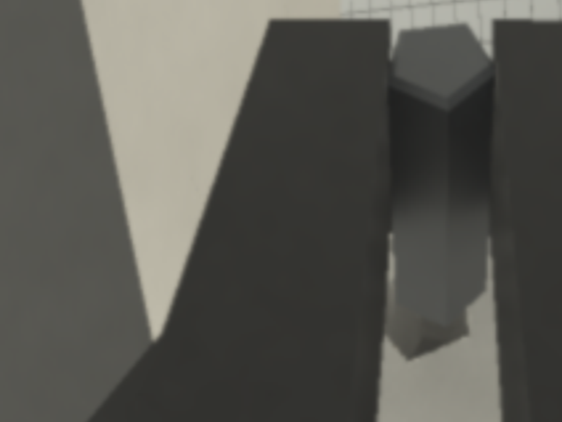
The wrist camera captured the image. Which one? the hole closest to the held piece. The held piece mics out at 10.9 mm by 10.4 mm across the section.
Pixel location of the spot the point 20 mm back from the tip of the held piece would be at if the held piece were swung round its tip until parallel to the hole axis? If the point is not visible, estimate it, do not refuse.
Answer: [418, 199]

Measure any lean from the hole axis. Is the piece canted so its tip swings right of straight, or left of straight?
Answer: Left

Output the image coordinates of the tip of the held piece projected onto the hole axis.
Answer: [418, 291]

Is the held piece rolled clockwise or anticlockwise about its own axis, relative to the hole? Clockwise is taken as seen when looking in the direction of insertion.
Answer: anticlockwise

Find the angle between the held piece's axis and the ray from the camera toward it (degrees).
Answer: 29

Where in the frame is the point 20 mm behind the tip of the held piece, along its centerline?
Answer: [439, 194]

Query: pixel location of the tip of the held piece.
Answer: [438, 286]

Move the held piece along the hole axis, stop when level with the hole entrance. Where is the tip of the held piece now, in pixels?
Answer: [443, 305]

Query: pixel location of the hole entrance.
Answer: [423, 309]

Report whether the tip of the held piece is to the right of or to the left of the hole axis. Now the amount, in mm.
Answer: 2 mm right

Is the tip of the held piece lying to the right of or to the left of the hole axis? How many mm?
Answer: 2 mm right

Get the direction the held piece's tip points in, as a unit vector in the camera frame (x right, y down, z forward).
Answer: [-0.02, 0.68, 0.73]
